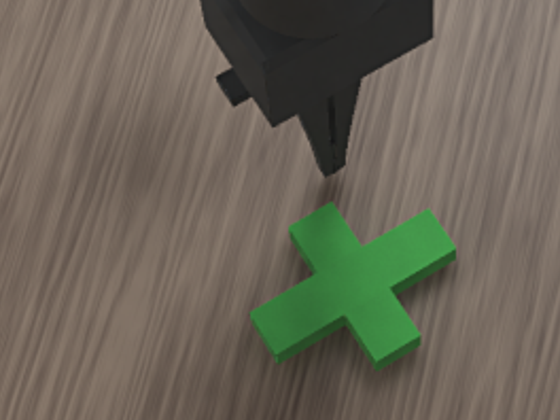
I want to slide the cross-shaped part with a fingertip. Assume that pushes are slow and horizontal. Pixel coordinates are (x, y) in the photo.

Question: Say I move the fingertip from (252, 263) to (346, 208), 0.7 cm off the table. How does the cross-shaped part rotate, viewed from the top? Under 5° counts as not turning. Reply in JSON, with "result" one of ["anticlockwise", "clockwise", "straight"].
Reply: {"result": "clockwise"}
